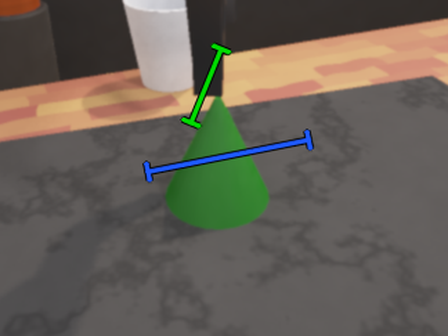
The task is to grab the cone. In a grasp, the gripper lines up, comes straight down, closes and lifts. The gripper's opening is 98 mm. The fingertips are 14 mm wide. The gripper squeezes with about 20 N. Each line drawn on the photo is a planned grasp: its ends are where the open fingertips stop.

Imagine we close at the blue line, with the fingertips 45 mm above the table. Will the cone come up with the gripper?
No
